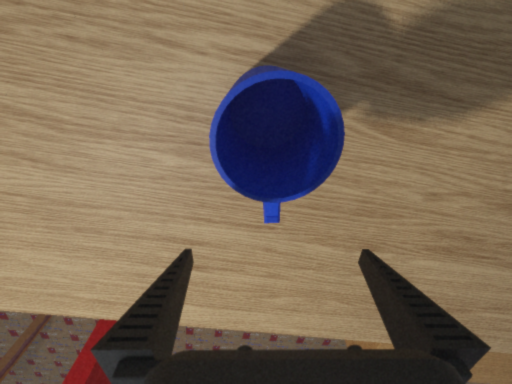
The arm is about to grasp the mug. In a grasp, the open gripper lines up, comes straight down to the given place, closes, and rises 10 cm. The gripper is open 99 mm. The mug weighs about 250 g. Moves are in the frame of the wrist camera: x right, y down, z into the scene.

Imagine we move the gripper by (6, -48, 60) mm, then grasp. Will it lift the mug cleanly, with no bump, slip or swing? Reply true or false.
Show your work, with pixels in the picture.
Open fingertips: (218, 179) and (335, 180)
Their height above the table: 59 mm
Way in: clear.
The fingers overlap it by 33 mm from their tips.
Width at the pads: 23 mm
Once gripped, the pads press on it head-on.
Weight: about 250 g
Center of mass: (269, 130), 38 mm horizontally from the middle of where it's gripped
The pads can hold that.
Answer: true

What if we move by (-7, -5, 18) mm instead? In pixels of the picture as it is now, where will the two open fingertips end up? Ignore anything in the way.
(189, 240) and (337, 240)

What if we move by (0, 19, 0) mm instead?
(192, 287) and (359, 287)
